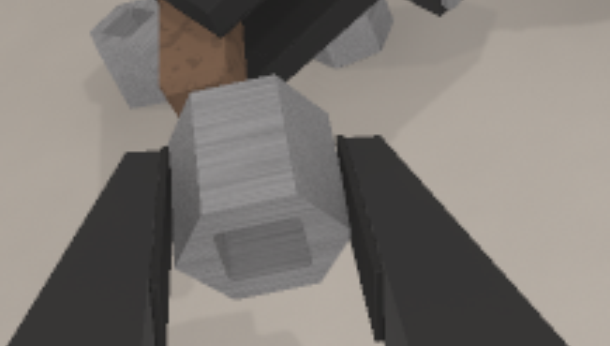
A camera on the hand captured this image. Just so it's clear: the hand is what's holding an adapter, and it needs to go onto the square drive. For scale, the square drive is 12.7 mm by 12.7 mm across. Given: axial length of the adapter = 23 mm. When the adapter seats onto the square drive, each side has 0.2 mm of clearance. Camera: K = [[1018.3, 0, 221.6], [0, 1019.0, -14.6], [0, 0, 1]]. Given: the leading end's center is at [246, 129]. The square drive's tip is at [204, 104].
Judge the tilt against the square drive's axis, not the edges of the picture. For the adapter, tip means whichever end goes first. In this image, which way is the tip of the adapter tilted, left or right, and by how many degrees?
Left, 3 degrees

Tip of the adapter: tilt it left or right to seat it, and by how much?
Right by 3°

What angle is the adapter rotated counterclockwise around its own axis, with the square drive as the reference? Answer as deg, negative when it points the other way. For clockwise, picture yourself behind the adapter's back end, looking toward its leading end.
-9

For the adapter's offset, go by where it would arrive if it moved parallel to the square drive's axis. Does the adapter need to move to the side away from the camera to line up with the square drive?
Yes

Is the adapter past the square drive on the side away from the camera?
No

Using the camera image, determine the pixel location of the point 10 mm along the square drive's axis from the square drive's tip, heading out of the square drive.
[206, 150]

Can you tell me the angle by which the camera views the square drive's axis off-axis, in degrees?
50

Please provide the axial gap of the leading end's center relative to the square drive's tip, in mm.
8.8

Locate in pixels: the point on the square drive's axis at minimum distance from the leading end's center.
[206, 144]

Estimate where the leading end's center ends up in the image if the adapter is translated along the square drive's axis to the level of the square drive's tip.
[243, 88]

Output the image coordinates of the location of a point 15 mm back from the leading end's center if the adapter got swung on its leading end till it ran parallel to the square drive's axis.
[252, 206]
